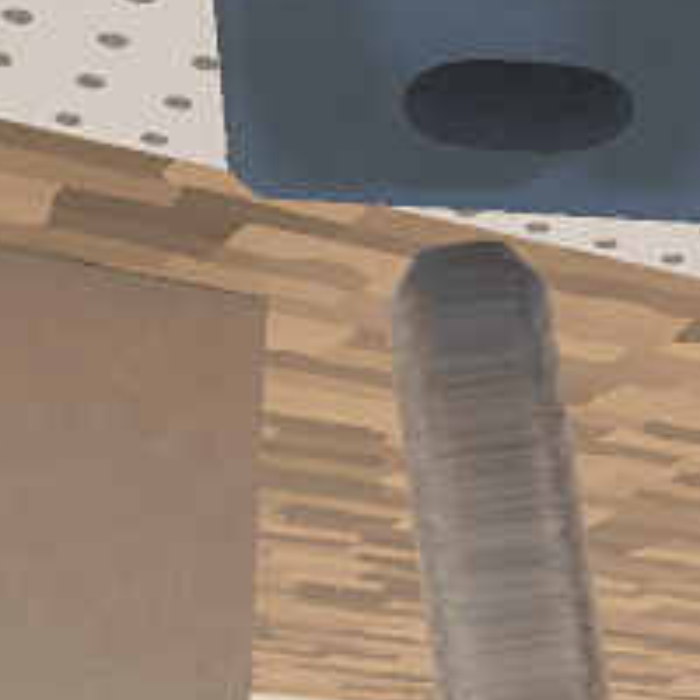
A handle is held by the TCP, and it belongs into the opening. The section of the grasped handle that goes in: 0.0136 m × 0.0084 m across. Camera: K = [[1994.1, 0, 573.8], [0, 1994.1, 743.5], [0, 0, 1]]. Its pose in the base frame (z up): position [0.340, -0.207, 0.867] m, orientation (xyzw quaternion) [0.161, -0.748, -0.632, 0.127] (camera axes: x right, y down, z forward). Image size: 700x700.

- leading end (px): (461, 256)
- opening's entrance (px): (518, 108)
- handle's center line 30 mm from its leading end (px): (510, 608)
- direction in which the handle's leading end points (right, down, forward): [-0.14, -0.97, 0.19]
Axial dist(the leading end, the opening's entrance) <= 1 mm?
no
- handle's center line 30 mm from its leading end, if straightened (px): (457, 609)
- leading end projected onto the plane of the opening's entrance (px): (462, 171)
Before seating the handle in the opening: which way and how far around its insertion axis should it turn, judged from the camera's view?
clockwise 7°
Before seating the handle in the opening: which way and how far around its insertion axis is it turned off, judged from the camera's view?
counterclockwise 7°
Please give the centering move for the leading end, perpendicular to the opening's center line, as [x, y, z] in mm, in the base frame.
[-0.5, -10.9, -0.6]
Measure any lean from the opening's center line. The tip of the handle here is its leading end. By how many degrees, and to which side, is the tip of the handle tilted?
8° to the left
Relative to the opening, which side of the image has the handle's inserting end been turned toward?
Left
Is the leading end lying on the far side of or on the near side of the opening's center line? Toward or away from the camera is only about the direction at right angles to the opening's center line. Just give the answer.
far side
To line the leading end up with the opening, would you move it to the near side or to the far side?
near side
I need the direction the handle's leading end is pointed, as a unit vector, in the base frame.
[0.13, 0.09, -0.99]
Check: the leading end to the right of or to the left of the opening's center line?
left
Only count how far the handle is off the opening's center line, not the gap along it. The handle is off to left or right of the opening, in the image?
Left
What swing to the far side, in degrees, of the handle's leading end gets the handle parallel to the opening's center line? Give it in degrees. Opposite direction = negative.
1
